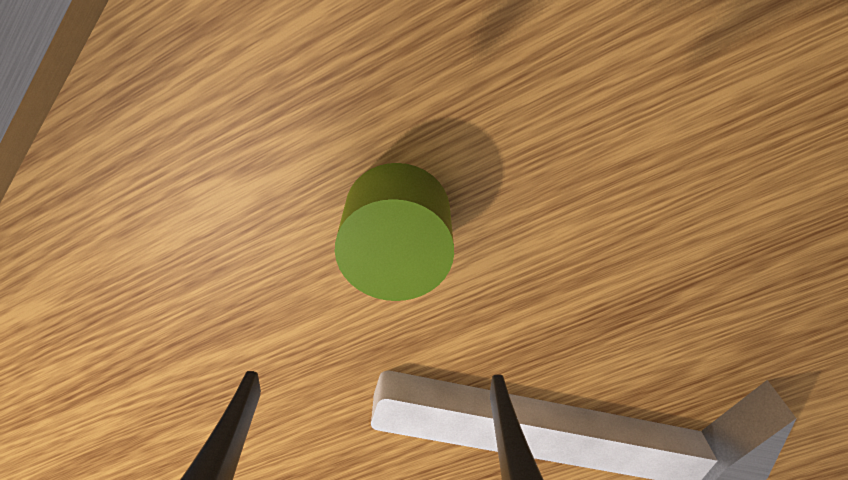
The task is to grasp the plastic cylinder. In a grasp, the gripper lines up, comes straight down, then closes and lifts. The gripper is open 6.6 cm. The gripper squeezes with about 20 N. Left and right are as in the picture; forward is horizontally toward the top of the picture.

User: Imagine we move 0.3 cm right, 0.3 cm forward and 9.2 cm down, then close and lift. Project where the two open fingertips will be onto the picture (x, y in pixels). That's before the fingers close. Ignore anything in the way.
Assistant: (320, 218) and (473, 221)

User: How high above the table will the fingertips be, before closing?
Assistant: 2.2 cm

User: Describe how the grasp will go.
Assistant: It's held firmly, and lifts cleanly.

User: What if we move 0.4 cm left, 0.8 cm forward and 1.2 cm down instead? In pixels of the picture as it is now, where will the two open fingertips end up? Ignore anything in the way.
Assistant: (251, 332) and (474, 335)

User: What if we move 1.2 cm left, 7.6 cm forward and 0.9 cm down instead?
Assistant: (162, 111) and (453, 118)
